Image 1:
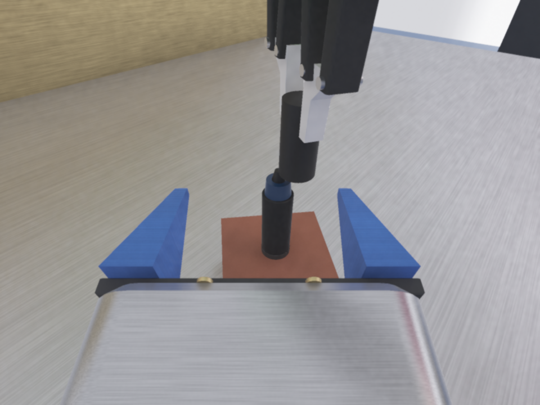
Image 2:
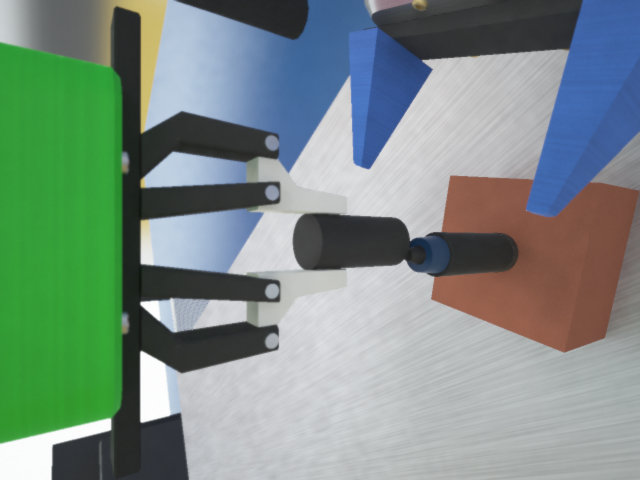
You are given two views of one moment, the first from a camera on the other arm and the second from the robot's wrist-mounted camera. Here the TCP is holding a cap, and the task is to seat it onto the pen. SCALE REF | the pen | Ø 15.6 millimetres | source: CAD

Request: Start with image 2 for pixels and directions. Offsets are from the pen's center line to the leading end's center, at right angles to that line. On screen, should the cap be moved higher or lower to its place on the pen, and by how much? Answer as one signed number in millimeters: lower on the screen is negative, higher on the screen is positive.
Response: -6 mm

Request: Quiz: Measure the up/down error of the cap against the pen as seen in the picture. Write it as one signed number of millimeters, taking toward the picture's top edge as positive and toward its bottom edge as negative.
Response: +6 mm

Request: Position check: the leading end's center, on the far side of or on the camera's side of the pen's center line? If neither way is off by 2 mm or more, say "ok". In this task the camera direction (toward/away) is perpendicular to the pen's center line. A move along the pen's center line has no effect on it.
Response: Far side

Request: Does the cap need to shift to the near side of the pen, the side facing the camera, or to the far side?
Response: near

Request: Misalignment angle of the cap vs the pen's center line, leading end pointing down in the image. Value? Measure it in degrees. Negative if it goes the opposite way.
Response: 0
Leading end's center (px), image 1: (296, 172)
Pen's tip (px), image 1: (279, 170)
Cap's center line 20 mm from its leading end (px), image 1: (299, 139)
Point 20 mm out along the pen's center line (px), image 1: (280, 137)
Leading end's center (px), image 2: (392, 241)
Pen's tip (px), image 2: (407, 255)
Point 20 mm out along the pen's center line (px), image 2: (368, 256)
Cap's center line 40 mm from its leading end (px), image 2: (308, 241)
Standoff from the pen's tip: 0 mm
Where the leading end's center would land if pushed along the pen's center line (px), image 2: (392, 241)
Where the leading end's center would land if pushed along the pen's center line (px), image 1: (296, 173)

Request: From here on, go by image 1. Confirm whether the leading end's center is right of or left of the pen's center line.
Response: Right

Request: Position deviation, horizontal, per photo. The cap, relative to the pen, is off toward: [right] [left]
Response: Right
